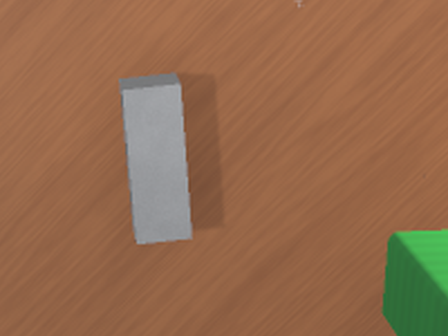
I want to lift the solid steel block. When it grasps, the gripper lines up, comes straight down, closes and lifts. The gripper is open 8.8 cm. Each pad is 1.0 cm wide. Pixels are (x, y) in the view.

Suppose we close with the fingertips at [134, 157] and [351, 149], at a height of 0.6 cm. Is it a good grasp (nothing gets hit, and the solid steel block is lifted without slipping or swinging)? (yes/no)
no
